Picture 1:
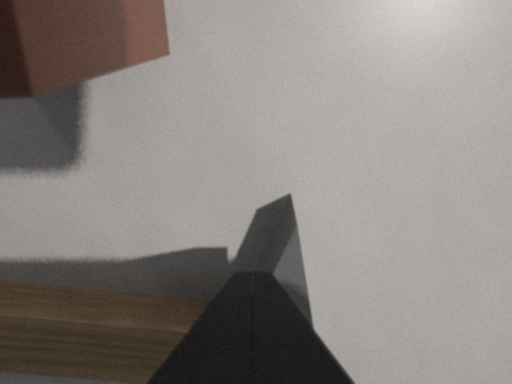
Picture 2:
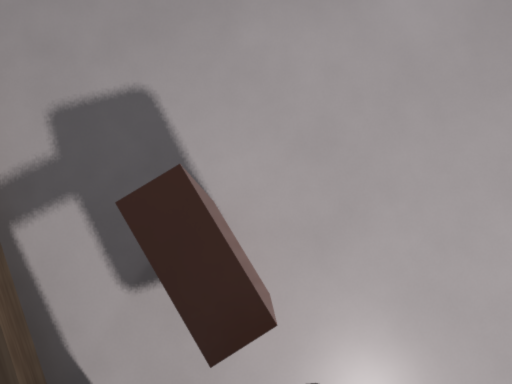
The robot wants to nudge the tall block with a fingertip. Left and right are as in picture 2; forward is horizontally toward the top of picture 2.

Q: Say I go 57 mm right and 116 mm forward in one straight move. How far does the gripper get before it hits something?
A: About 67 mm
